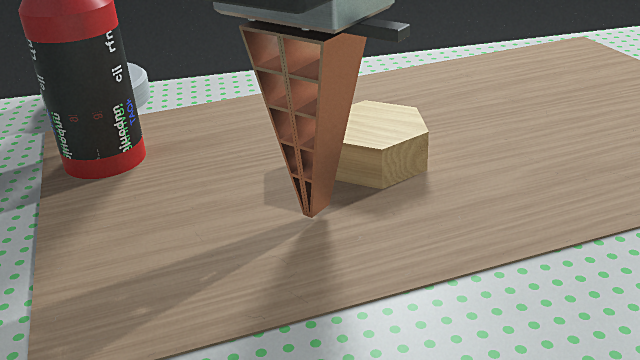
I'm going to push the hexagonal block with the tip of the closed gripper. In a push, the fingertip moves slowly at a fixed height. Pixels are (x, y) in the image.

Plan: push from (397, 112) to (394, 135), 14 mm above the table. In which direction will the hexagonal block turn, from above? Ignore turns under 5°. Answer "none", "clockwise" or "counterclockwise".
clockwise
